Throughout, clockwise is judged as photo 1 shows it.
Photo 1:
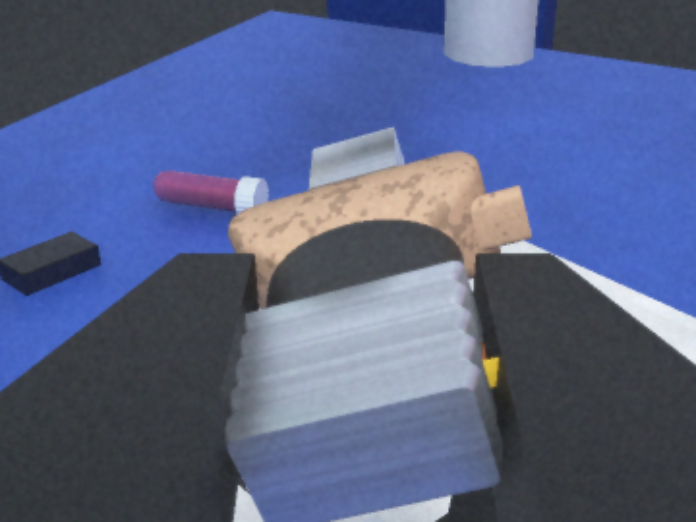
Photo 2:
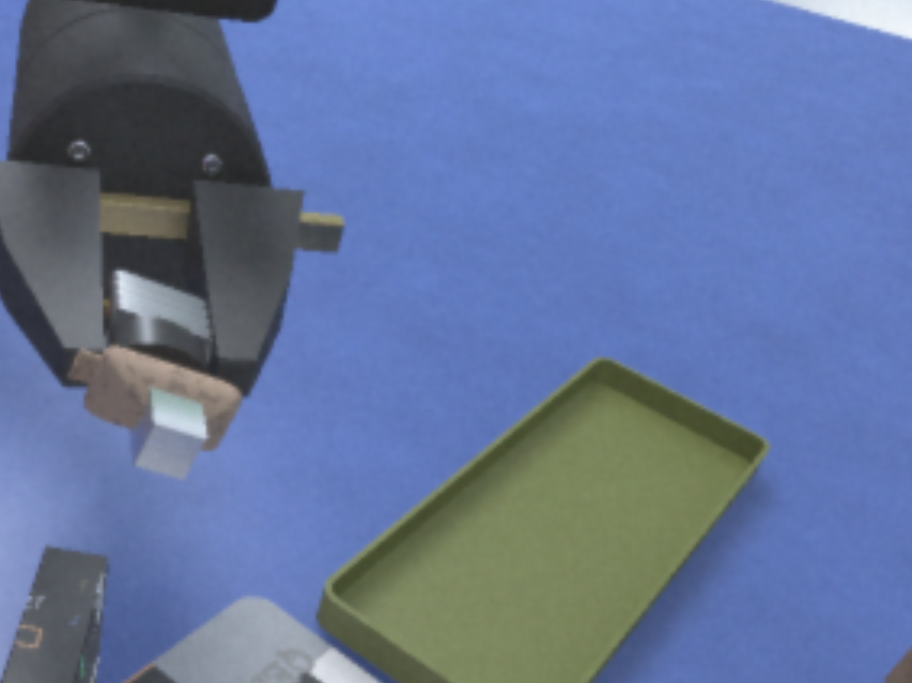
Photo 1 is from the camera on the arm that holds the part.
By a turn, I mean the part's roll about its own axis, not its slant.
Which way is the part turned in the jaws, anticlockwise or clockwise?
Anticlockwise
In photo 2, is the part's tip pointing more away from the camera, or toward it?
Toward
